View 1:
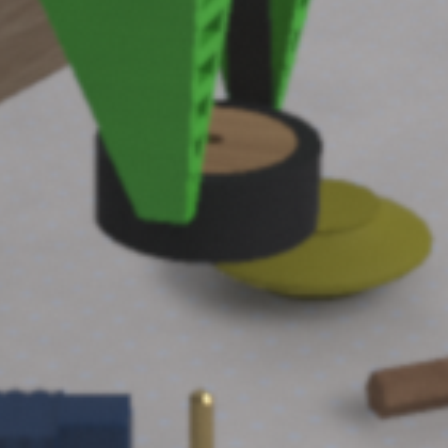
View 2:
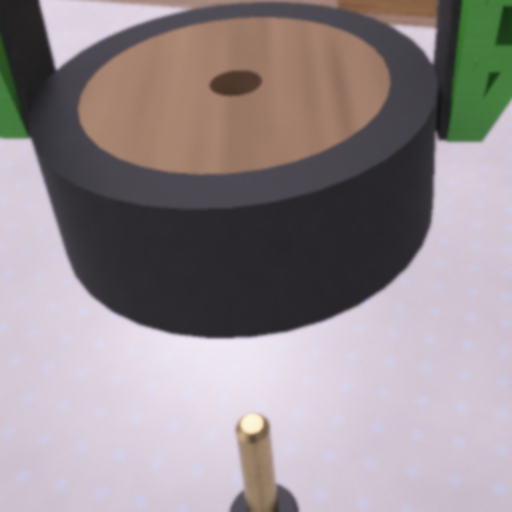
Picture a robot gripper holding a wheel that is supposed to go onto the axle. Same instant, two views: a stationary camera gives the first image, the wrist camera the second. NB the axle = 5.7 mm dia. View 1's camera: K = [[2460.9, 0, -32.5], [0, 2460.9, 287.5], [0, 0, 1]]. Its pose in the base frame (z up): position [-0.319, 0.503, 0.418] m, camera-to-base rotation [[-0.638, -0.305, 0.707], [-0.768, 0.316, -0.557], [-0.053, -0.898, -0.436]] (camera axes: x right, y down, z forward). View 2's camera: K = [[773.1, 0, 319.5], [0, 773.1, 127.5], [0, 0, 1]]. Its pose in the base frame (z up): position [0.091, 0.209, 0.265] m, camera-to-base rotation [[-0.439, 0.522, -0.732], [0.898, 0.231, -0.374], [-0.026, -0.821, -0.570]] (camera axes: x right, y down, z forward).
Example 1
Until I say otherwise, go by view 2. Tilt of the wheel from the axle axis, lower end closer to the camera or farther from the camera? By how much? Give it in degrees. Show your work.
If it were straight, the wheel would be seen about 50° from end-on
It's seen about 52° from end-on
Its top leans 52 - 50 = 2° farther from the camera, so its lower end points closer to the camera
Answer: 2° closer
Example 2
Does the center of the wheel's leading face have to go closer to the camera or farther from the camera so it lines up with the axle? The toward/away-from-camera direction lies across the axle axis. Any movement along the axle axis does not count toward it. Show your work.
View 2: lower end at (251, 204), axle at (252, 423)
View 1: lower end at (205, 219), axle at (200, 392)
Let g be the gap along the axis, d the offset away from view 2's camera, and s the offset to the right in view 2
s ≈ 3.4 mm
In view 2 it looks 27.1 mm out along the axis: 0.57 g + 0.82 d - 0.02 s = 27.1
In view 1 it looks 37.1 mm out along the axis: 0.88 g - 0.09 d - 0.47 s = 37.1
Solving: g = 44.2 mm, d = 2.4 mm
Answer: Closer
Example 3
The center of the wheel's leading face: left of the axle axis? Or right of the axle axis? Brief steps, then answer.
Lower end at (251, 204), axle at (252, 423)
Gap along the axis ≈ 44.3 mm
Pushed straight on, it lands at (271, 408)
Its miss has a component of 21.2 px right
Scale that way ≈ 6.13 px/mm
Offset = 21.2 / 6.13 = 3.5 mm
Answer: Right
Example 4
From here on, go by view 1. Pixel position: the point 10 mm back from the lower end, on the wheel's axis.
(207, 176)
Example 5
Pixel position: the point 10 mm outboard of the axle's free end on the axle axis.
(200, 353)
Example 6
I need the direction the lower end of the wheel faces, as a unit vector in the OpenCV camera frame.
[0.01, 0.90, 0.43]
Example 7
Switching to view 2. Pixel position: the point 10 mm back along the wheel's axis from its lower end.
(243, 141)
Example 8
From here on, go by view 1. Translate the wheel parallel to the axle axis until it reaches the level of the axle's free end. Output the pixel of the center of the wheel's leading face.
(207, 400)
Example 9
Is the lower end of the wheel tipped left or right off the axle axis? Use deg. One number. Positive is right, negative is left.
-2
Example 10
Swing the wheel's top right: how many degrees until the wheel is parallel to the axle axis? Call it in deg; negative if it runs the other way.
-2
